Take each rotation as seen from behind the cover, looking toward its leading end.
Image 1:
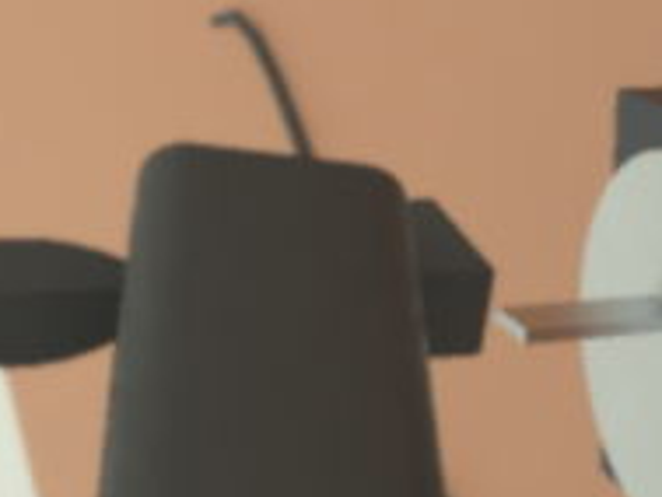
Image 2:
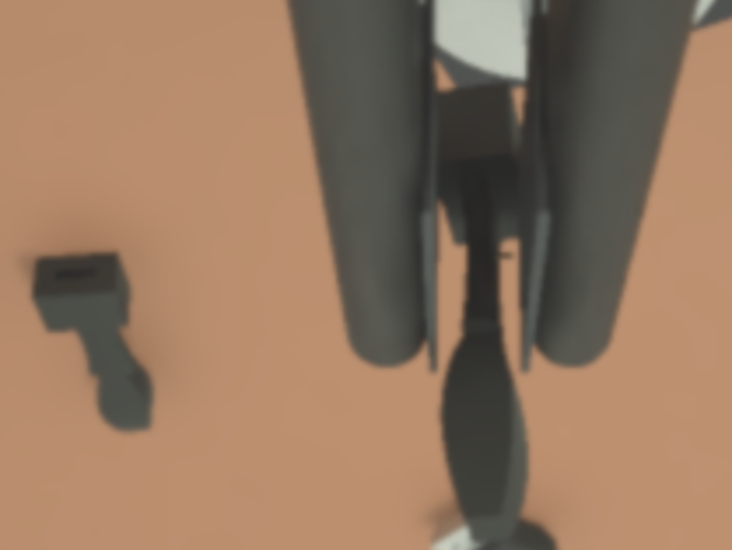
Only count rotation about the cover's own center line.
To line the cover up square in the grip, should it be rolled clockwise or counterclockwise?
clockwise
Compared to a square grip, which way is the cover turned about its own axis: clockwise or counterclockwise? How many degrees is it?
11° counterclockwise
